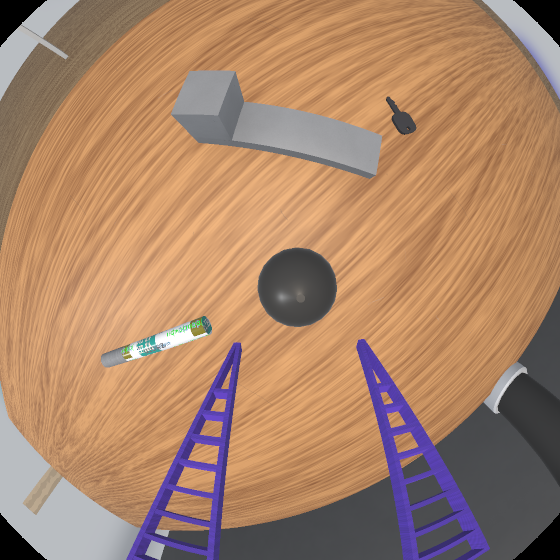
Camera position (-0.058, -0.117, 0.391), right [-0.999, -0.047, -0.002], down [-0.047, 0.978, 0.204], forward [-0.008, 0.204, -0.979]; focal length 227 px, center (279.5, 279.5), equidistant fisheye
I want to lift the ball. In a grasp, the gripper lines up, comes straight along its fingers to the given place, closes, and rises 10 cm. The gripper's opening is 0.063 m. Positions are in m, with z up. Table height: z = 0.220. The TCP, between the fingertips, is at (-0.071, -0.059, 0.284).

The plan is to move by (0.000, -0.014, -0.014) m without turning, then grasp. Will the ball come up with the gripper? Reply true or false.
false

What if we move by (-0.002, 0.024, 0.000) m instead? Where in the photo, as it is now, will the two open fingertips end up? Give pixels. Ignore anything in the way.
(246, 381) and (353, 378)

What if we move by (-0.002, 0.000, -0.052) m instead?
(255, 313) and (339, 311)
